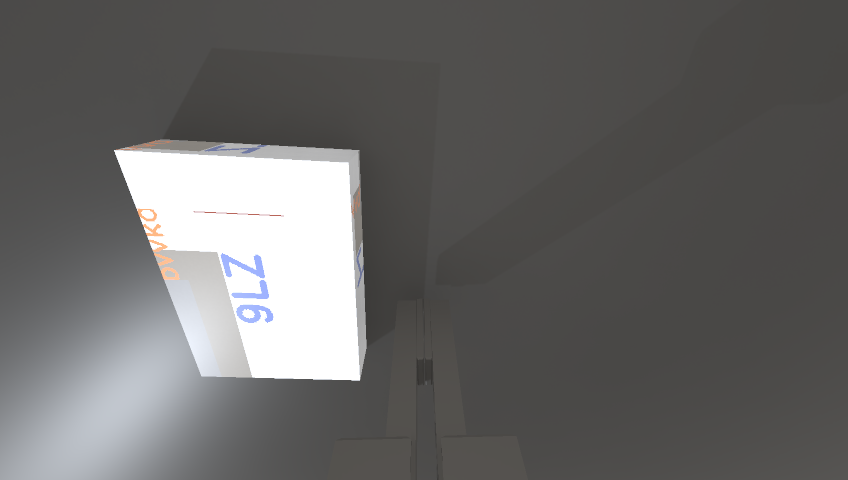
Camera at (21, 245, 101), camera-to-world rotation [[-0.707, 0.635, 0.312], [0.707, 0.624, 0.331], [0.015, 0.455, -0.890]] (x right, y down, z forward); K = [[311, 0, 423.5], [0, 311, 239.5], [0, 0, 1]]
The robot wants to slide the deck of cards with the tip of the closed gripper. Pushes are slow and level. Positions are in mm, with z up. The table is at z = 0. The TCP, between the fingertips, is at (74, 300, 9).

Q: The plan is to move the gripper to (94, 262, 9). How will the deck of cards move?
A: It slides along with almost no turn.
